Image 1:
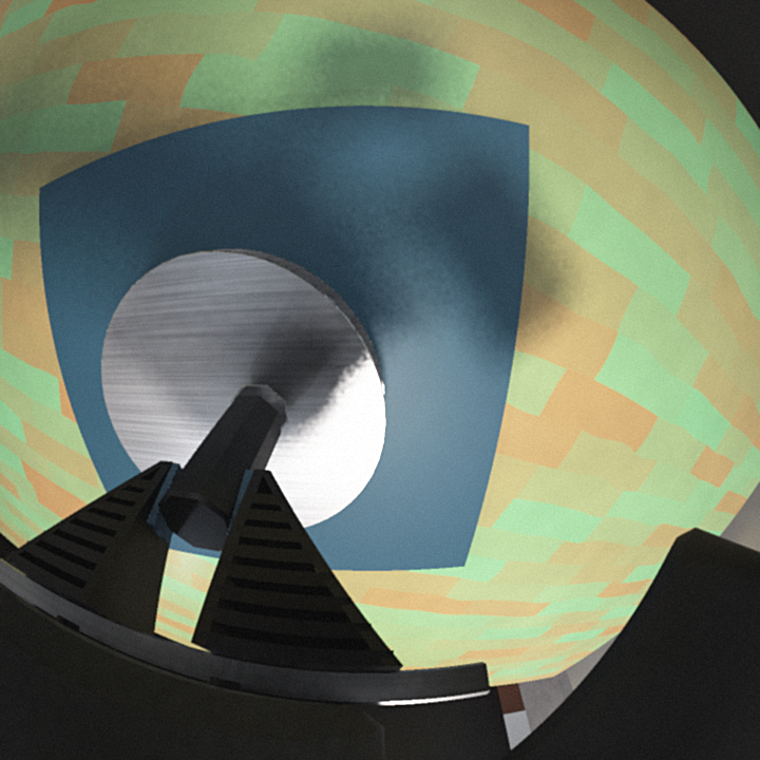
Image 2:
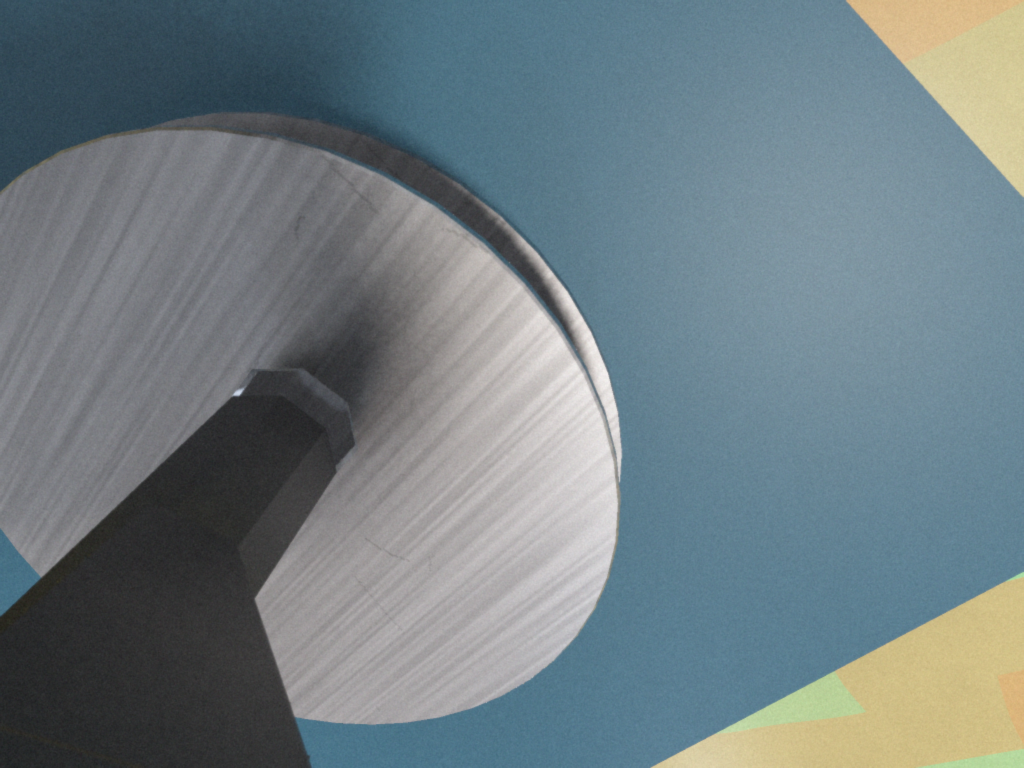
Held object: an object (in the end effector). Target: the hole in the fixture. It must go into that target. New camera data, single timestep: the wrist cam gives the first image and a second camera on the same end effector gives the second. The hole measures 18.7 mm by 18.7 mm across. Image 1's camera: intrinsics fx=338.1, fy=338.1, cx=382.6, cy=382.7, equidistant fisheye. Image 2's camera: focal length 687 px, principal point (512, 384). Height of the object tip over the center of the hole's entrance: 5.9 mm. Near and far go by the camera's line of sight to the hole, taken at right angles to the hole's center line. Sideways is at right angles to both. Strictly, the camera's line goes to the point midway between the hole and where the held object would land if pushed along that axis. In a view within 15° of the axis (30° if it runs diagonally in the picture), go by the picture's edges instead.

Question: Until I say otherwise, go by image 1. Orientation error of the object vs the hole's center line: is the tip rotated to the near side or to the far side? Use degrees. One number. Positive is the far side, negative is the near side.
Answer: 0
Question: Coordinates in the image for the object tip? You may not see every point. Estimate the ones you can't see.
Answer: (254, 420)
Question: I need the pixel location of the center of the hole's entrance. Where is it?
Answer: (259, 411)
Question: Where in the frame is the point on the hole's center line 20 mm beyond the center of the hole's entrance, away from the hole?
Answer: (240, 443)
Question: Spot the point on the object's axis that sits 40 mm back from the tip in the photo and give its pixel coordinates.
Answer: (206, 503)
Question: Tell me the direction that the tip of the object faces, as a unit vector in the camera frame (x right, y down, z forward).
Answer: [-0.03, -0.40, 0.92]
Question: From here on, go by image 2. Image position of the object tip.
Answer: (276, 446)
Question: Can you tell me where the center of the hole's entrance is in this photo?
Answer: (292, 426)
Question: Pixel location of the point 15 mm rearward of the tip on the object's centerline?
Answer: (224, 509)
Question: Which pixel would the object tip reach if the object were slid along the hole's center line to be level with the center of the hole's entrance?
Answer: (293, 426)
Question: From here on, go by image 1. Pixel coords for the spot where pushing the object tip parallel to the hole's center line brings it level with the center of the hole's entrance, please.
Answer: (259, 411)
